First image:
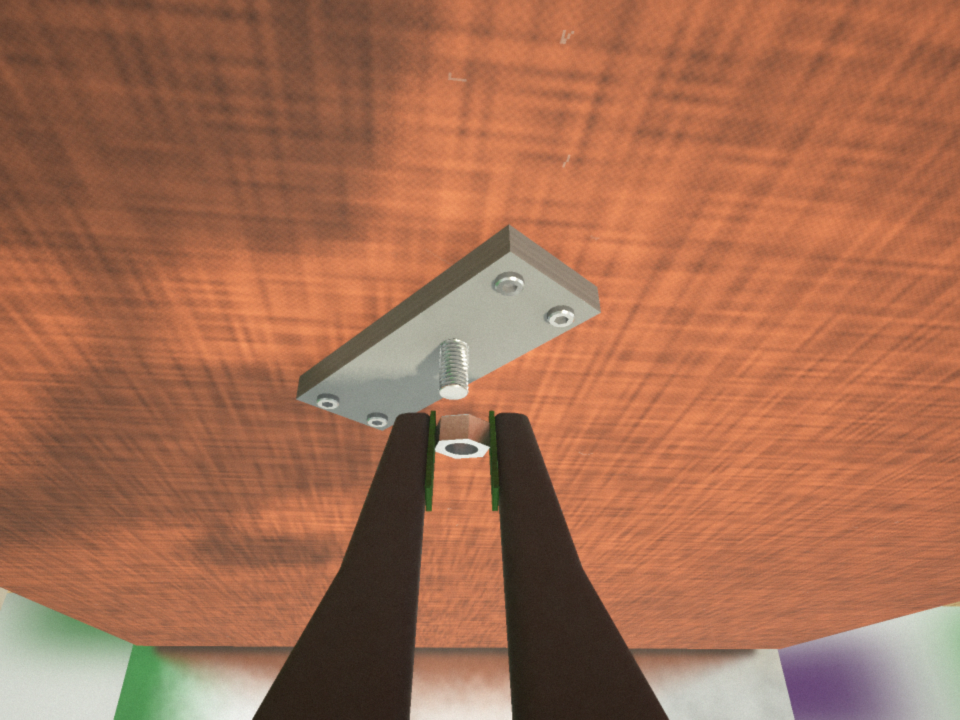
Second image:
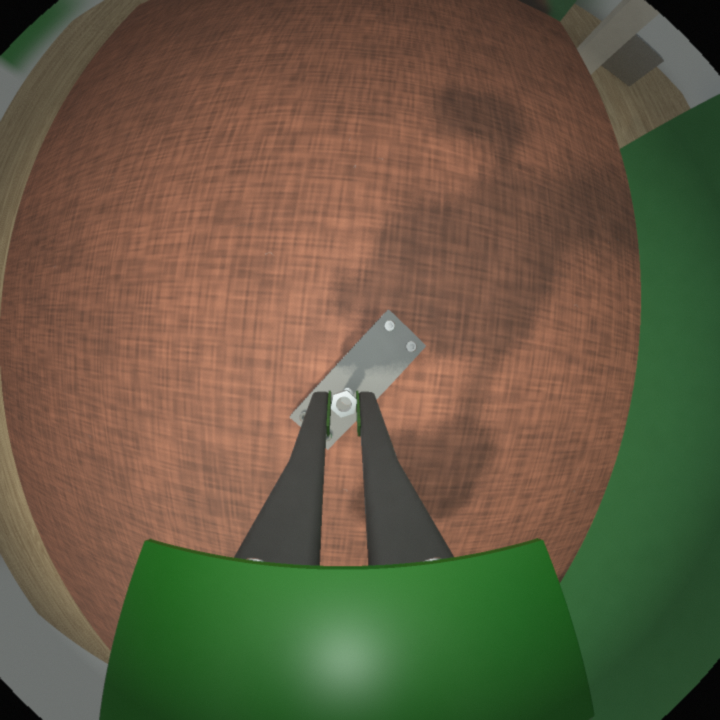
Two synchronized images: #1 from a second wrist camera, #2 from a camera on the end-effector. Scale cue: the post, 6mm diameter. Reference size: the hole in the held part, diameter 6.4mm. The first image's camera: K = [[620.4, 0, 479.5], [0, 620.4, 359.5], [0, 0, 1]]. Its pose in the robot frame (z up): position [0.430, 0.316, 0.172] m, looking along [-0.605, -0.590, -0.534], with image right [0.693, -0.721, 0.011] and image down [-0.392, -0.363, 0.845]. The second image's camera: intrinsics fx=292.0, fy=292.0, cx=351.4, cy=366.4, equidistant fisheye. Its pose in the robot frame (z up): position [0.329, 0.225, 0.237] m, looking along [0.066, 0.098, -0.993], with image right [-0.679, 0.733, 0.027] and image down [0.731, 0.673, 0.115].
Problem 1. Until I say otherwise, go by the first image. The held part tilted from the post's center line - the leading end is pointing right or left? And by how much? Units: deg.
right, 3 deg
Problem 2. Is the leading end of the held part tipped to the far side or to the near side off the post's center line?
near side
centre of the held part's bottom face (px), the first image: (463, 424)
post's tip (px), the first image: (453, 393)
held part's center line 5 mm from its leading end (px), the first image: (461, 448)
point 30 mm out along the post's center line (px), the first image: (451, 544)
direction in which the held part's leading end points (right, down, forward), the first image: [0.04, -0.88, 0.48]
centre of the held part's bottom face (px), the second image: (343, 402)
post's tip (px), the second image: (347, 399)
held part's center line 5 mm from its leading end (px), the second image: (343, 404)
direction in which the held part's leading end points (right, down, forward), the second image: [-0.08, -0.05, 1.00]
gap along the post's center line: 6.7 mm
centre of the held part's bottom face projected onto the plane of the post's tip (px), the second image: (343, 398)
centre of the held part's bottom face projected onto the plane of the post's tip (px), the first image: (463, 393)
